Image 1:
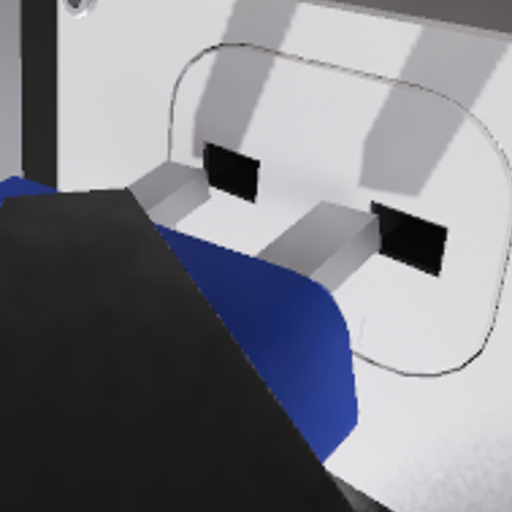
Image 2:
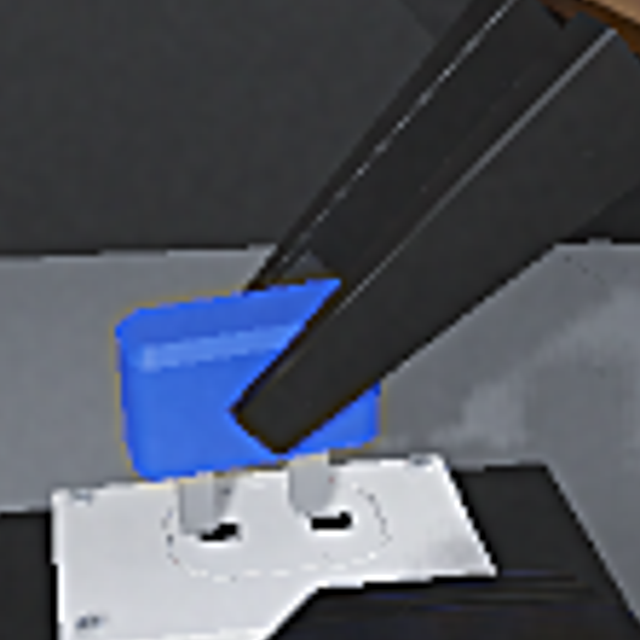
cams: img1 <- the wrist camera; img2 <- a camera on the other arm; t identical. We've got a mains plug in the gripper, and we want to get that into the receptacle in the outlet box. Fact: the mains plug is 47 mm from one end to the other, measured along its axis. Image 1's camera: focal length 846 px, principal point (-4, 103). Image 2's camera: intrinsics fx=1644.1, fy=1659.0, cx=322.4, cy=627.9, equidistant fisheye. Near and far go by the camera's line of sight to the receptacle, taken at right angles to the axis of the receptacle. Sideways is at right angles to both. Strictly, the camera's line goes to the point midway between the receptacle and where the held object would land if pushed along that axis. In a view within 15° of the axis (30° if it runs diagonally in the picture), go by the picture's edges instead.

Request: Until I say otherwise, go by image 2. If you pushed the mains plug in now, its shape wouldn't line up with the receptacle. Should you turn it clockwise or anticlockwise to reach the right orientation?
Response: Turn it clockwise.
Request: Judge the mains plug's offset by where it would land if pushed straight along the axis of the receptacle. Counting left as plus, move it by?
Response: -4.2 mm
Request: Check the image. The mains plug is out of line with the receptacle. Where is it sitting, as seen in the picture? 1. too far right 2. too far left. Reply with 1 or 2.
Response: 2
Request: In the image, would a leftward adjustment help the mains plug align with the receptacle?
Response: No
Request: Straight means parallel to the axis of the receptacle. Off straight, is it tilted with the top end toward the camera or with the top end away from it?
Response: Top toward
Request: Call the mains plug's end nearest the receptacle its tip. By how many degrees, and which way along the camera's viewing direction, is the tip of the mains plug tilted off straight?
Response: 10° away from the camera
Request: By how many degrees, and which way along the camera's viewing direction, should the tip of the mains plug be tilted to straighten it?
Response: 10° toward the camera
